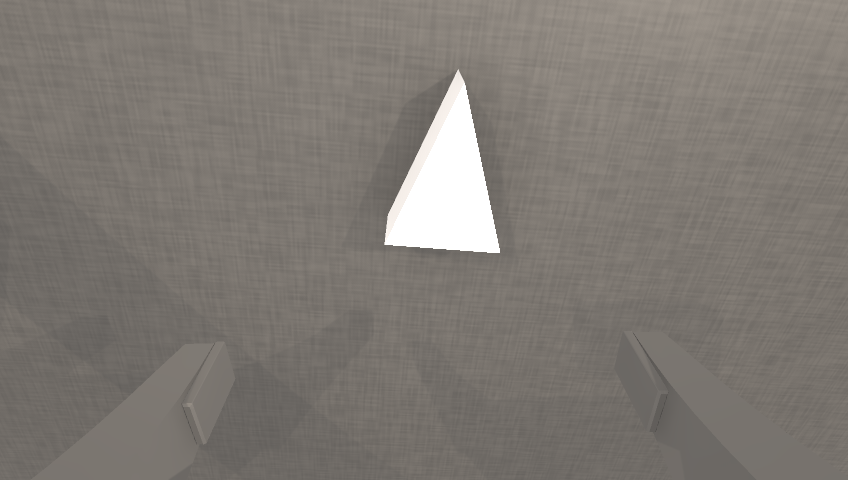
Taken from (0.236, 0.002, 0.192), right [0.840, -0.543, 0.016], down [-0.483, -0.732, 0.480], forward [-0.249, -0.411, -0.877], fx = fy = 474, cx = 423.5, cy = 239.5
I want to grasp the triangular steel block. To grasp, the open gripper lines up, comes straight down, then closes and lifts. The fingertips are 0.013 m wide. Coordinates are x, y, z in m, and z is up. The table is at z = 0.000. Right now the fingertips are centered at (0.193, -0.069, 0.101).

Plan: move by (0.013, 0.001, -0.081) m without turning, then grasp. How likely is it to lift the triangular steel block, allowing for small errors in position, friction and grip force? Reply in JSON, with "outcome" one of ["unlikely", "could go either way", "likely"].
{"outcome": "likely"}

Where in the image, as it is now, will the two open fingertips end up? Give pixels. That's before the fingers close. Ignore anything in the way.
(323, 199) and (571, 192)

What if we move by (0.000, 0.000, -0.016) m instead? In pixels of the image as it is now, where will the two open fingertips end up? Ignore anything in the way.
(250, 320) and (596, 311)

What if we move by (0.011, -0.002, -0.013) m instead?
(281, 312) and (638, 303)

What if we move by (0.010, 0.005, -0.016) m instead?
(262, 292) and (621, 282)
